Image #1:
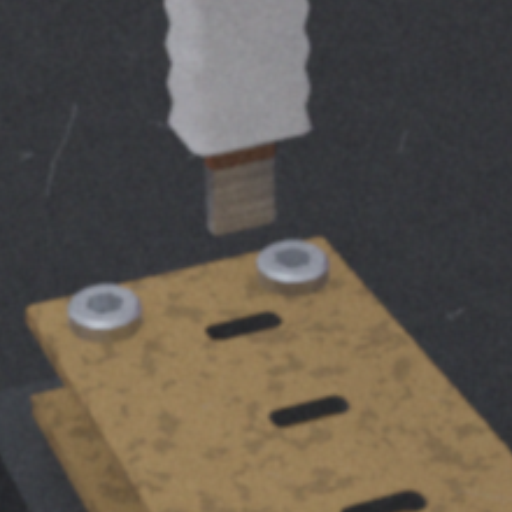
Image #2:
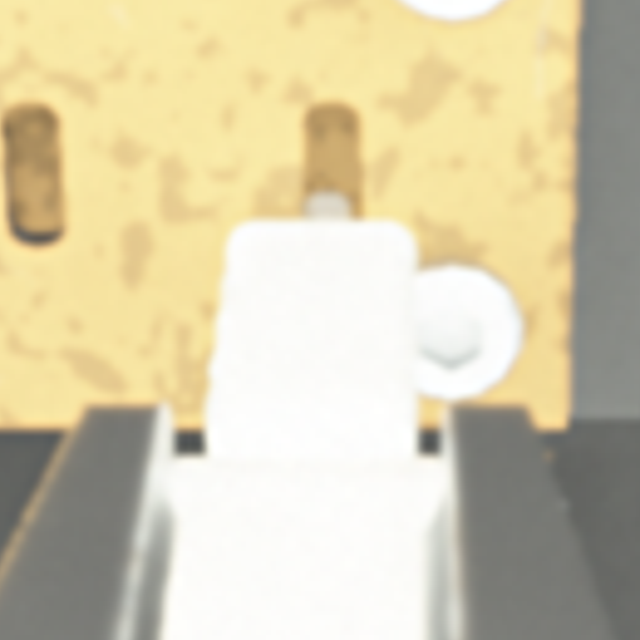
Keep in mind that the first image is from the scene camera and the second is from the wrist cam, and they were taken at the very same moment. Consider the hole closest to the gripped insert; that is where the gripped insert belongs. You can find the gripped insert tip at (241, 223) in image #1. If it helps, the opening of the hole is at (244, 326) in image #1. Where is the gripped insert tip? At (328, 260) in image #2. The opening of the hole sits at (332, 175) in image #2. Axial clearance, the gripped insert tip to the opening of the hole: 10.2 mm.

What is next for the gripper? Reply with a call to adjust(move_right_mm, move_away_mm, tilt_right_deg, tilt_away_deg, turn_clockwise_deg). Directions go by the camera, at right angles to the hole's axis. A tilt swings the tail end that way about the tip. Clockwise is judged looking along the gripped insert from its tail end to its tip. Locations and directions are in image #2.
adjust(0.0, 0.0, 0, 0, 0)
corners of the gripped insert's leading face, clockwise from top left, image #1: (204, 225), (270, 210), (279, 221), (213, 236)
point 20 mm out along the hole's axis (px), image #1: (239, 121)
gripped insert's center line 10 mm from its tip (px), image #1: (239, 119)
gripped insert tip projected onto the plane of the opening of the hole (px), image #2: (332, 176)
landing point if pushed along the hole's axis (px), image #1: (244, 325)
